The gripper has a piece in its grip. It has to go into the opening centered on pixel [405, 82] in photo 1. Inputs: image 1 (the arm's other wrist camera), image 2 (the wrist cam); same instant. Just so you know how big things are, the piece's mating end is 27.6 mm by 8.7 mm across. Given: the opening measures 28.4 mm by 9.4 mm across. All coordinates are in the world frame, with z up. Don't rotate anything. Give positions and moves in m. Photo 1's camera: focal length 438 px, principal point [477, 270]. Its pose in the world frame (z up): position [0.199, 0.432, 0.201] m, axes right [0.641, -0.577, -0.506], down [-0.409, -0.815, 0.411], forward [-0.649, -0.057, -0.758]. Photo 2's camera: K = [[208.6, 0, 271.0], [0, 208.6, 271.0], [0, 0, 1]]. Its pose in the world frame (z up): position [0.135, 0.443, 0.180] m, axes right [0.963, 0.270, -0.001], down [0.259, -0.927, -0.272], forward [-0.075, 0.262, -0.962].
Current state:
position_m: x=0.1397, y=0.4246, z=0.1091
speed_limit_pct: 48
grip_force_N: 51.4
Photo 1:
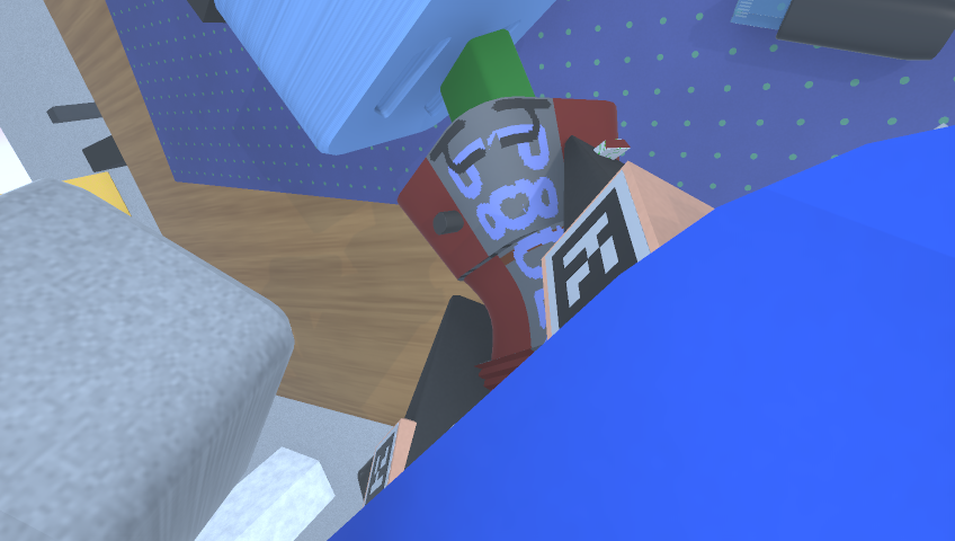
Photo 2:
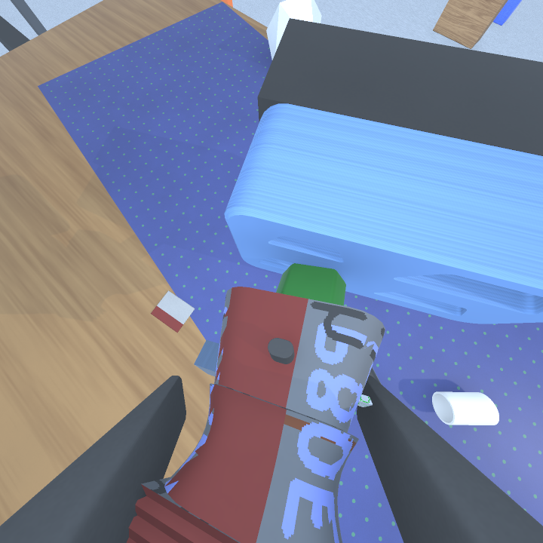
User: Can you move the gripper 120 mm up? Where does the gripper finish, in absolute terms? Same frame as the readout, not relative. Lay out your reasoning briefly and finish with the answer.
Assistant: Now at x=0.1397, y=0.4246, z=0.1091
Move by x=0.0000, y=0.0000, z=0.1200
x: 0.1397 + 0.0000 = 0.1397
y: 0.4246 + 0.0000 = 0.4246
z: 0.1091 + 0.1200 = 0.2291
Final answer: x=0.1397, y=0.4246, z=0.2291
